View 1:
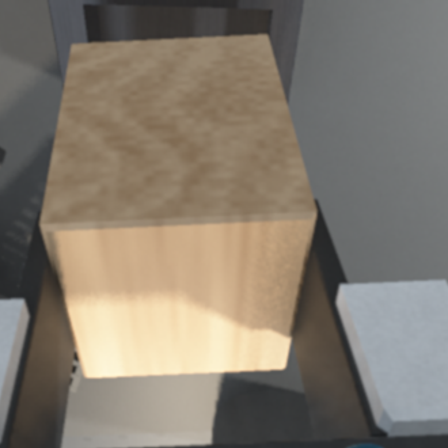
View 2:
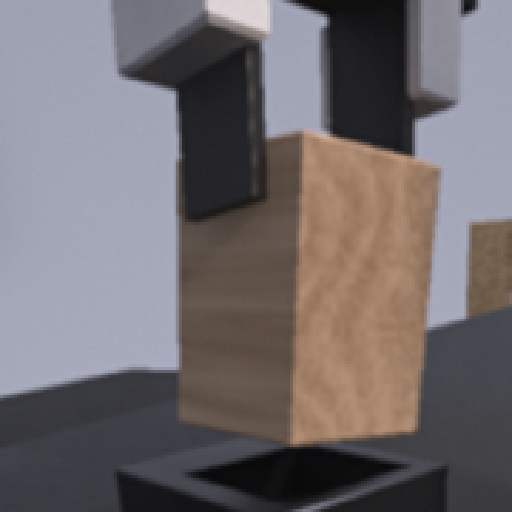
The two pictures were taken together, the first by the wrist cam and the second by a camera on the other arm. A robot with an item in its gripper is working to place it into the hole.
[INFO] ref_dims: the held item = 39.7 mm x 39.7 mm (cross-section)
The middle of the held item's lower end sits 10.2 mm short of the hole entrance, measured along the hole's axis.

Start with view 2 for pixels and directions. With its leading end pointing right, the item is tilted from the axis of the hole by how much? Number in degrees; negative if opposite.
-5.6
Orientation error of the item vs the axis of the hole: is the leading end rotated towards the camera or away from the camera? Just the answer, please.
towards
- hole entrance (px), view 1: [177, 96]
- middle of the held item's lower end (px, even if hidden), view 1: [173, 125]
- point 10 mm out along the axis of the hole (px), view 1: [173, 119]
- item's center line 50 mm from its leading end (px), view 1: [180, 285]
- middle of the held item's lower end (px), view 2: [296, 429]
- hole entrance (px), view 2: [295, 470]
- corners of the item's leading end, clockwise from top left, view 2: [183, 423], [300, 415], [410, 434], [290, 446]
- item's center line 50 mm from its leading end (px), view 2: [306, 191]
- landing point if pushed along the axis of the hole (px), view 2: [298, 471]
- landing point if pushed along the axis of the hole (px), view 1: [177, 101]
